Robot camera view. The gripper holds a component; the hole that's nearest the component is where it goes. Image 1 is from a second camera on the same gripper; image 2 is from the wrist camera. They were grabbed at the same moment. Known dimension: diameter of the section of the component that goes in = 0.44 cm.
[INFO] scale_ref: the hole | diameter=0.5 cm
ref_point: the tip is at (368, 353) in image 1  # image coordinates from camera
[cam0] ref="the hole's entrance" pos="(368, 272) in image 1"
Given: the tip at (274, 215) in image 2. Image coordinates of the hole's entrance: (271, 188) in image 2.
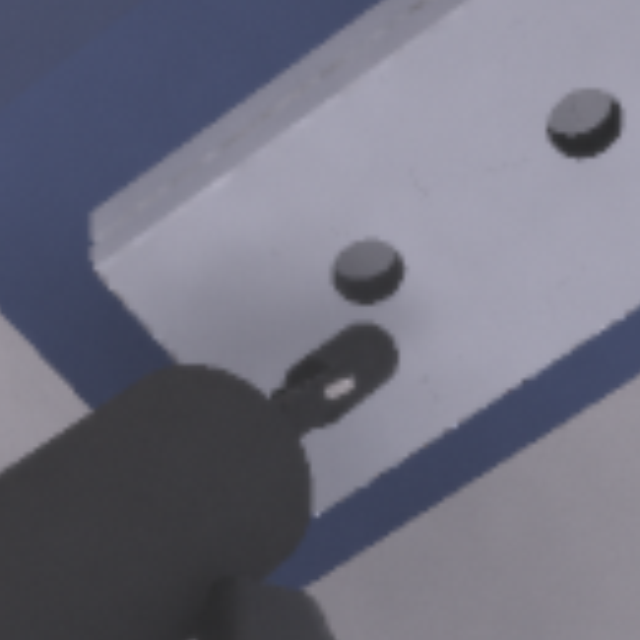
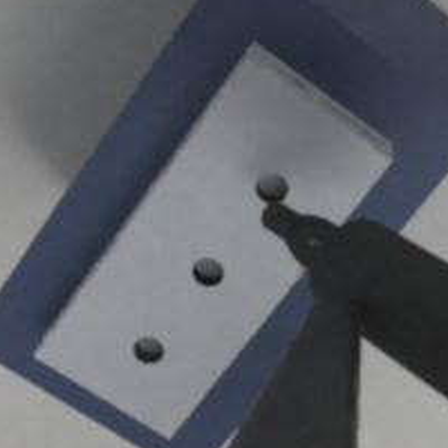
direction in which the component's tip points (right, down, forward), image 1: [0.50, -0.39, 0.77]
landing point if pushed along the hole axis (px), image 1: (350, 269)
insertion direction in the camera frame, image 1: [-0.02, -0.58, 0.81]
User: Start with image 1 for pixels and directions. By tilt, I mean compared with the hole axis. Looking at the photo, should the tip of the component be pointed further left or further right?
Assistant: It should be pointed further left.
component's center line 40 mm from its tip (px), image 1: (42, 599)
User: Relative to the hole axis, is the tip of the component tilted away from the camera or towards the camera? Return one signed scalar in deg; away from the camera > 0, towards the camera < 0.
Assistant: +17
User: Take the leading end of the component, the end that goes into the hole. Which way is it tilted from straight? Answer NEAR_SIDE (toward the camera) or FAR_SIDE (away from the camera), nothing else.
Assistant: FAR_SIDE
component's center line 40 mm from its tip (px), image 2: (434, 320)
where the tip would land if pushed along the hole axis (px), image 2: (280, 188)
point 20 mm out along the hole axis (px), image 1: (404, 427)
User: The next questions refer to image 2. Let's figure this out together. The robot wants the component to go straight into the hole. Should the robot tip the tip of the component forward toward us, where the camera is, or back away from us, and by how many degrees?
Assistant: Forward toward us, 9 degrees.
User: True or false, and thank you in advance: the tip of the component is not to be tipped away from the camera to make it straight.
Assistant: True
